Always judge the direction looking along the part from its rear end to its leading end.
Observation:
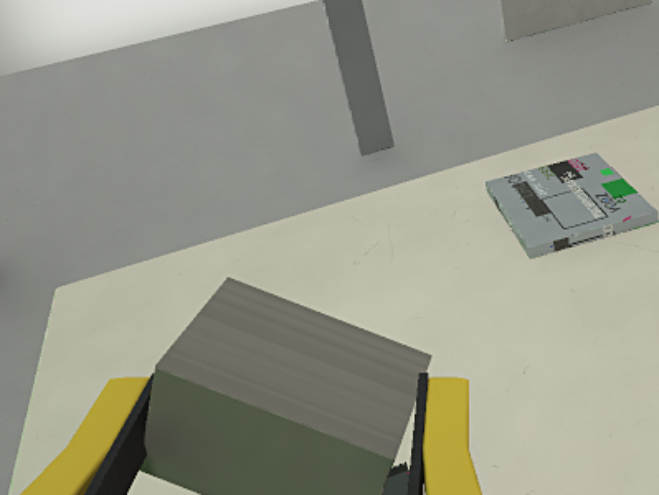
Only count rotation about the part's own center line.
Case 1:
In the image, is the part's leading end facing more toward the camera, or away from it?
away
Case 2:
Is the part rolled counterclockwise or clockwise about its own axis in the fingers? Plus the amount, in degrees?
18° clockwise
